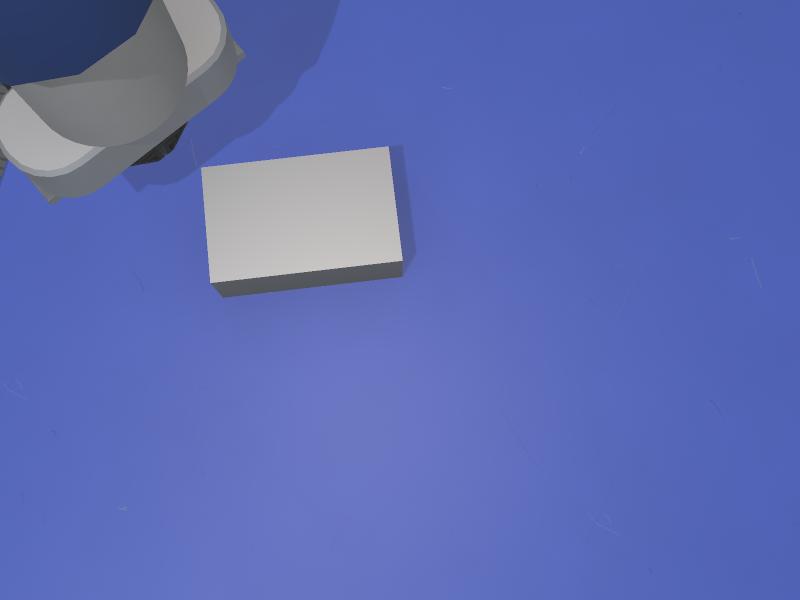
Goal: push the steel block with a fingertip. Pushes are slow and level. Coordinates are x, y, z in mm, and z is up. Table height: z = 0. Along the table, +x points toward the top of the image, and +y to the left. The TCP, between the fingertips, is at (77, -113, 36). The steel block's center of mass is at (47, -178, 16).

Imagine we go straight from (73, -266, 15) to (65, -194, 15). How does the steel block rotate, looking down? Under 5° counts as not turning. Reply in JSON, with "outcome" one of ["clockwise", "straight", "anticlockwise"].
{"outcome": "anticlockwise"}
